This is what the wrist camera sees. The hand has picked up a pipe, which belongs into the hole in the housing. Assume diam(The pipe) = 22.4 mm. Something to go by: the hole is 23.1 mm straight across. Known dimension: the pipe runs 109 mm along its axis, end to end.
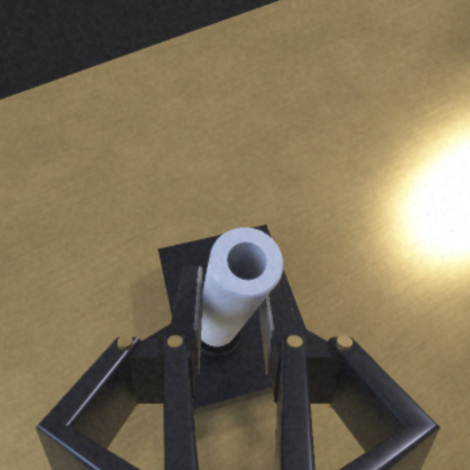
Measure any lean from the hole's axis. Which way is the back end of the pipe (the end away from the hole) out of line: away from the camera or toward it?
Toward it
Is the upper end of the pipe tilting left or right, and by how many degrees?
Right, 5 degrees
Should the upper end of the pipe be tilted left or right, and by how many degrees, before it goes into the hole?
Left, 5 degrees
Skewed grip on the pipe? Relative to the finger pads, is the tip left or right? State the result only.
Left
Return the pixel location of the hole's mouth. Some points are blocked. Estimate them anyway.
(216, 328)
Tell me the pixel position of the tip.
(216, 325)
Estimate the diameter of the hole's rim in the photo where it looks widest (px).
41 px
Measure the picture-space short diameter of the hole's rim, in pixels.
40 px
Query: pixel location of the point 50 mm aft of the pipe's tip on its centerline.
(226, 304)
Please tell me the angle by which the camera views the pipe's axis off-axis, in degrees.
11°
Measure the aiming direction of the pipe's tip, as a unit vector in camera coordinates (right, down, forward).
[-0.09, 0.40, 0.91]
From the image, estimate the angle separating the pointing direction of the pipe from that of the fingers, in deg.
55°
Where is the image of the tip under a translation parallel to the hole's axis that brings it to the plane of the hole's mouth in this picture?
(216, 328)
